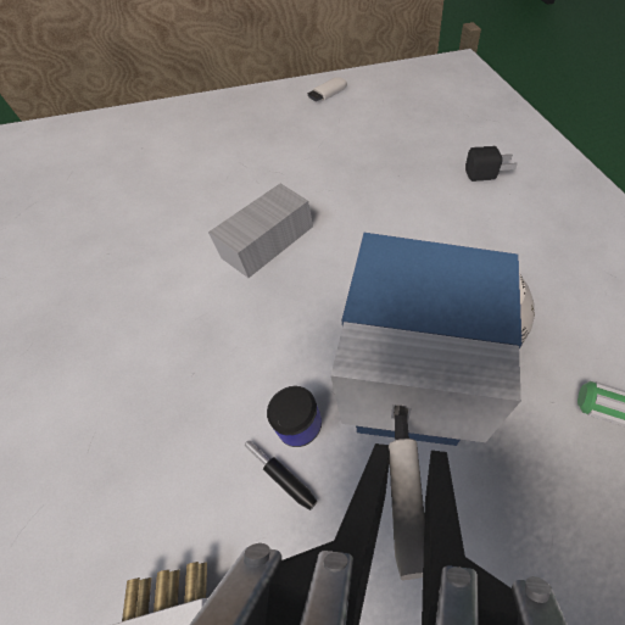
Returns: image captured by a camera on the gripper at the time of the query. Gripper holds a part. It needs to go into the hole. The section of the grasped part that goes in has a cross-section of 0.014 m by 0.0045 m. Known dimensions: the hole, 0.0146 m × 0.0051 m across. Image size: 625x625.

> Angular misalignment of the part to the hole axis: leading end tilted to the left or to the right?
Left
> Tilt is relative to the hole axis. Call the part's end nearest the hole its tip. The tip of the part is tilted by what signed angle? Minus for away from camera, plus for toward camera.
-7.1°
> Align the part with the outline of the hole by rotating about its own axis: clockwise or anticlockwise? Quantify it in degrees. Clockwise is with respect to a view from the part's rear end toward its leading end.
Clockwise, 2.6°
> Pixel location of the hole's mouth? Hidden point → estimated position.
(400, 412)
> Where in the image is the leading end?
(400, 422)
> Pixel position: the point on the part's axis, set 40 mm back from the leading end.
(411, 553)
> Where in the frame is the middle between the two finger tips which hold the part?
(408, 473)
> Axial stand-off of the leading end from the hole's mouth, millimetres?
2.0 mm
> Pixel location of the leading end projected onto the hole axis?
(400, 418)
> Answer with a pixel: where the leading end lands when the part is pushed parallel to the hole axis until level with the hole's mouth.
(401, 416)
